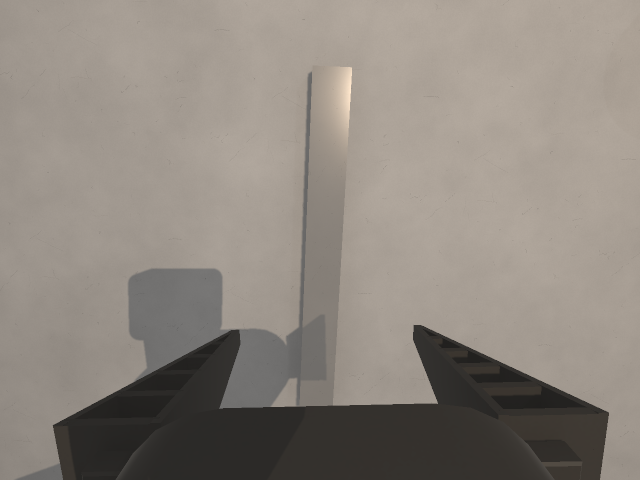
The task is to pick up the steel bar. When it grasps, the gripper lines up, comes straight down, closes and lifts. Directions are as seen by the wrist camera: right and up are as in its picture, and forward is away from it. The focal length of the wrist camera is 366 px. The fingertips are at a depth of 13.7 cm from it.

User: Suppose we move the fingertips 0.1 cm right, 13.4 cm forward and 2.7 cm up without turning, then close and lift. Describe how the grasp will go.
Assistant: It's held firmly, and lifts cleanly.
